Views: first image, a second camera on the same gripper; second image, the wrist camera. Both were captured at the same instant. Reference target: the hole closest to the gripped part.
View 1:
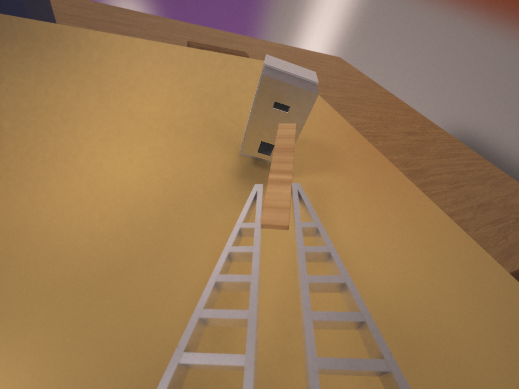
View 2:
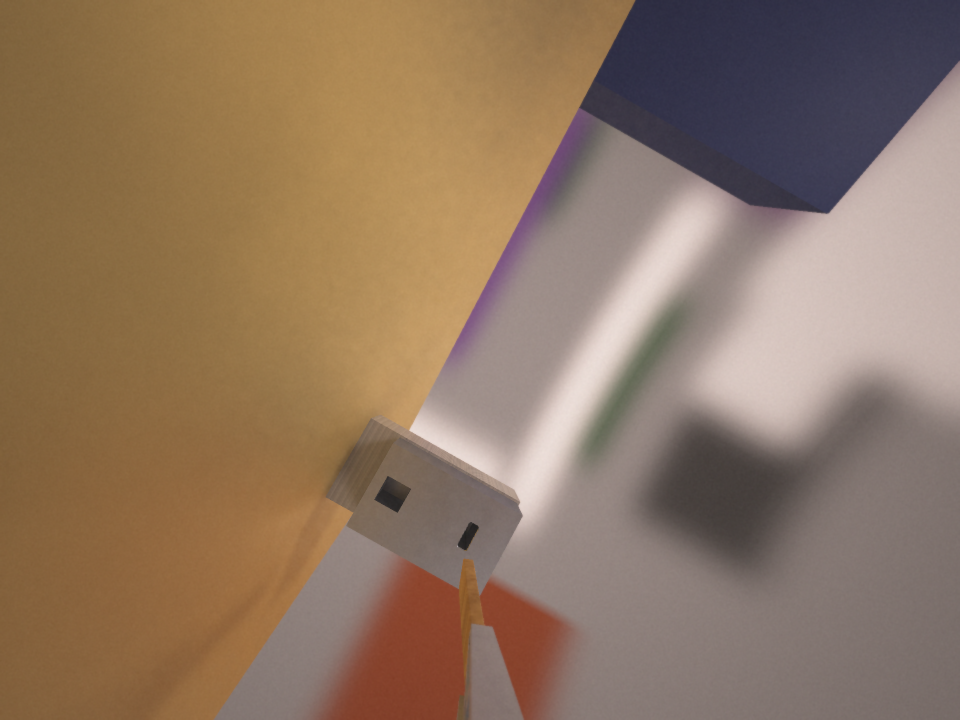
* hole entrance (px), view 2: (468, 536)

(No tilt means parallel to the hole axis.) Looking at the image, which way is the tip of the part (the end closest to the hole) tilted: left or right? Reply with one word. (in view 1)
right

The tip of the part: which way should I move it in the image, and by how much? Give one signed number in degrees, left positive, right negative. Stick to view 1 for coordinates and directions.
3°
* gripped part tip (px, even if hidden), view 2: (466, 574)

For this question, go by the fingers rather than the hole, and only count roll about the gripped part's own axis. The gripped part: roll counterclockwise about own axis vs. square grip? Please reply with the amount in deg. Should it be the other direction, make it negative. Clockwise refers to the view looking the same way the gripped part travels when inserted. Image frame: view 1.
0
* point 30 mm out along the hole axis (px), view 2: (469, 562)
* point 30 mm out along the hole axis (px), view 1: (280, 125)
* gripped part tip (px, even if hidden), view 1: (287, 125)

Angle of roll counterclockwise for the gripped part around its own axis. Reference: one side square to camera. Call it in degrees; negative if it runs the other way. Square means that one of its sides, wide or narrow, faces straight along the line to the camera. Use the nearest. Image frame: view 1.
6
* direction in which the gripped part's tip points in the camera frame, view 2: [-0.08, 0.11, 0.99]
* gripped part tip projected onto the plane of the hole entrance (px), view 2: (465, 546)
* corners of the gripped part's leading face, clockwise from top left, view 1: (279, 123), (295, 123), (295, 128), (279, 127)
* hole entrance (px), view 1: (281, 107)
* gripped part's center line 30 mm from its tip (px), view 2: (469, 608)

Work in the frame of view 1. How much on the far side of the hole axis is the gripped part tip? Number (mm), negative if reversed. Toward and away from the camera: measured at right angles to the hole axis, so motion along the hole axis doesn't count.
0.4

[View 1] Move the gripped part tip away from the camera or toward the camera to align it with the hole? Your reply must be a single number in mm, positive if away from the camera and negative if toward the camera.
-0.4
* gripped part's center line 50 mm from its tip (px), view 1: (282, 167)
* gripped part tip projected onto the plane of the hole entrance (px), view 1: (287, 107)
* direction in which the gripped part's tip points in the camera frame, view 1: [0.15, -0.68, 0.72]
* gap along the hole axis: 30.1 mm

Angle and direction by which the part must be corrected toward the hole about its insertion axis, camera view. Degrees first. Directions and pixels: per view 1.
20° clockwise

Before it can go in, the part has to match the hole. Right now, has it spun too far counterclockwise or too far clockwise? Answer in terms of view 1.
counterclockwise

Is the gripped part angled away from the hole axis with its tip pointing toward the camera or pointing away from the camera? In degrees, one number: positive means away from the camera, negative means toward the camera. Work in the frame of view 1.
1

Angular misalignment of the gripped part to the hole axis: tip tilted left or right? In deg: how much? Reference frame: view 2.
left, 2°

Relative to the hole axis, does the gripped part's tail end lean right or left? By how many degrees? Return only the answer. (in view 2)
right, 2°

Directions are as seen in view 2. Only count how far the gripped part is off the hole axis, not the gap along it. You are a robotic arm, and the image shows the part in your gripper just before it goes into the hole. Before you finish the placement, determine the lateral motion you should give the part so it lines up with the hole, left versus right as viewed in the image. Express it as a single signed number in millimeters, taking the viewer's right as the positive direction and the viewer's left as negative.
+1.4 mm

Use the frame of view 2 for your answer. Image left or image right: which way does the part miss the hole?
Image left
